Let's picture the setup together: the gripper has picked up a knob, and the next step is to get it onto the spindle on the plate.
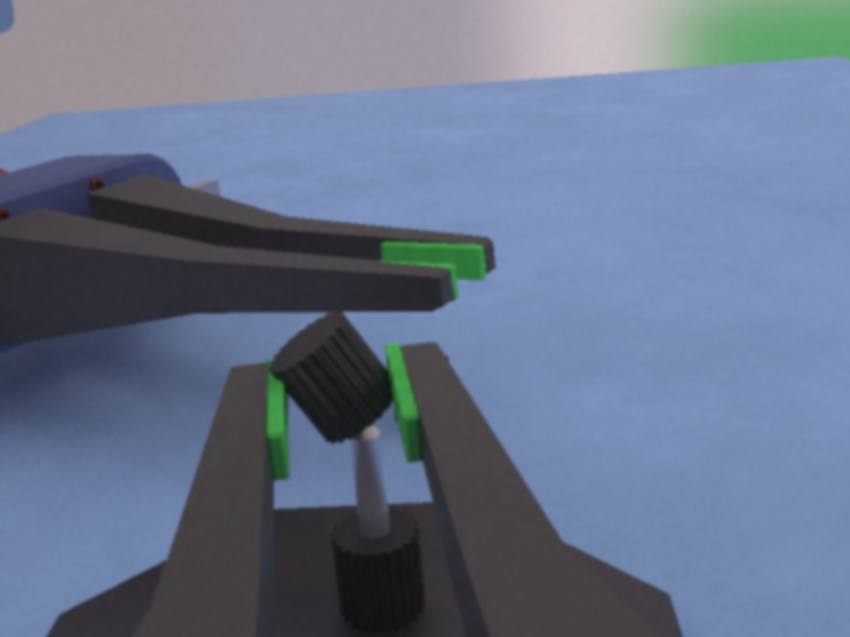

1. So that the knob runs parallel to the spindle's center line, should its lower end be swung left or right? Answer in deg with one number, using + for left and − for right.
+29.9
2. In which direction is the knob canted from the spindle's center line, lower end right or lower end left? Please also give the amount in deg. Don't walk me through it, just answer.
right, 29.9 degrees
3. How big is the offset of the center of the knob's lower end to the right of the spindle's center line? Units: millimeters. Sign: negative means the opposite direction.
0.0
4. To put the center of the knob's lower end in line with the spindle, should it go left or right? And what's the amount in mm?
0.0 mm
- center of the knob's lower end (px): (362, 412)
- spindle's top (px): (364, 433)
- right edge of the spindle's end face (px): (379, 431)
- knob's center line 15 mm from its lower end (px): (307, 343)
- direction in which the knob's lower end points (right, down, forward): [0.57, 0.78, 0.26]
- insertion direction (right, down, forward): [0.09, 0.95, 0.30]
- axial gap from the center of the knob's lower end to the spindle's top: 3.9 mm
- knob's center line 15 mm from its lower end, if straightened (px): (352, 327)
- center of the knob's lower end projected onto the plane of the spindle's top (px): (364, 433)
